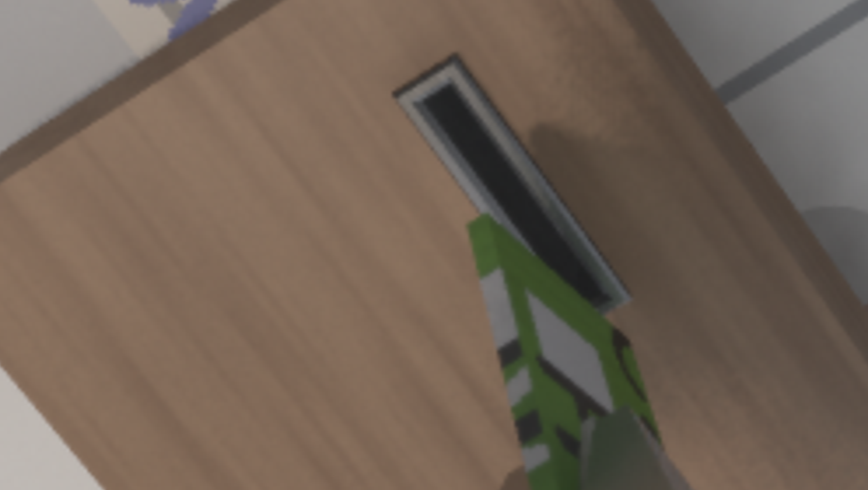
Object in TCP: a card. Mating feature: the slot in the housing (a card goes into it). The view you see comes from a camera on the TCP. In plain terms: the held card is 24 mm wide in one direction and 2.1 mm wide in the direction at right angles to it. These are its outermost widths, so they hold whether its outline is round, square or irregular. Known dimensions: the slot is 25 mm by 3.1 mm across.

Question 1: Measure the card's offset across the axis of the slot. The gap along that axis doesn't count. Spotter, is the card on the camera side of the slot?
No

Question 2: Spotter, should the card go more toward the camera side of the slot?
Yes

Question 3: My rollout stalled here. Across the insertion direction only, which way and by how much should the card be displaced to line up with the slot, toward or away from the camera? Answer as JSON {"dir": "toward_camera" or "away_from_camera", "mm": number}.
{"dir": "toward_camera", "mm": 4.3}

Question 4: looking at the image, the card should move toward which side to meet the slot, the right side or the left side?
the left side

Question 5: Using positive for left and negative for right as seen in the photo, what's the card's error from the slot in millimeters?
-4.3 mm

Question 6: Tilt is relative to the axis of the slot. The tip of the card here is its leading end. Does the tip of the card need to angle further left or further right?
Further right

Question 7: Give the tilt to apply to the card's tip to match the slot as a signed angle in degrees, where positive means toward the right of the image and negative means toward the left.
+17°

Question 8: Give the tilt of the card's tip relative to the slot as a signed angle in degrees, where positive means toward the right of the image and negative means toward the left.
-17°

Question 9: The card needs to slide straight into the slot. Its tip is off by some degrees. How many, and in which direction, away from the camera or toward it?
19 degrees, toward the camera.
